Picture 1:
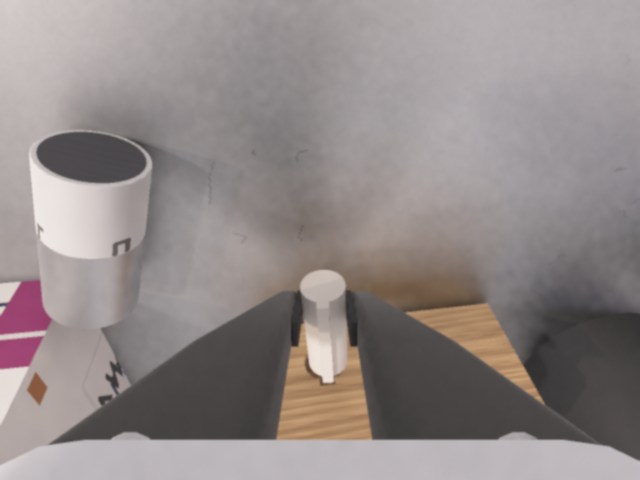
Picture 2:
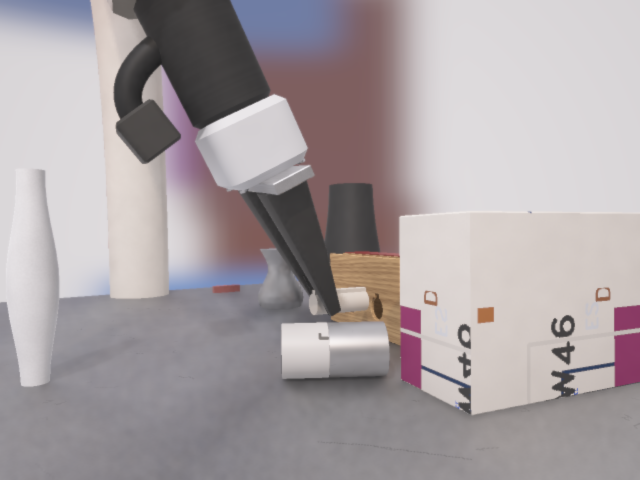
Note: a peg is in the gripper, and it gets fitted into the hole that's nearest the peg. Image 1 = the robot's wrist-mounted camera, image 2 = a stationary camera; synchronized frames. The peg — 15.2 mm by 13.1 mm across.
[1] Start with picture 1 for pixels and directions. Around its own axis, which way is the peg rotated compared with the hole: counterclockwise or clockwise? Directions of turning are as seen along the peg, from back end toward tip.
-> Clockwise
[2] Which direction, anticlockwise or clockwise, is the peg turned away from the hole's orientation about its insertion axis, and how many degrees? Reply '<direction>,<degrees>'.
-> clockwise,7
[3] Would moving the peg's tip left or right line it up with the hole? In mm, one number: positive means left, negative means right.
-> +1.1
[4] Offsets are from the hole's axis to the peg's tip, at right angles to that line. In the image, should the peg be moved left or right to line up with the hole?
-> Left
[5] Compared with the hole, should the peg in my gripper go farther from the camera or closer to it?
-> It should go farther from the camera.
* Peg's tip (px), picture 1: (328, 359)
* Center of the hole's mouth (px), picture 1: (325, 361)
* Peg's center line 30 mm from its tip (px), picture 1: (323, 300)
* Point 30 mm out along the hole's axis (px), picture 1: (323, 306)
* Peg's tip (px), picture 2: (363, 300)
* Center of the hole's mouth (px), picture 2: (376, 308)
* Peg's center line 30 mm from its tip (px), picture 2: (322, 303)
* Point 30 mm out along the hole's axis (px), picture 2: (335, 311)
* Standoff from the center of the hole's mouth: 9.1 mm
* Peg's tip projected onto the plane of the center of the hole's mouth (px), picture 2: (376, 299)
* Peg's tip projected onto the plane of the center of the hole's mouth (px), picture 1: (328, 374)
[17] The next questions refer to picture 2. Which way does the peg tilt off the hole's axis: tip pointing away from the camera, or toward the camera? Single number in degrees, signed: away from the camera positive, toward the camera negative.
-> +1
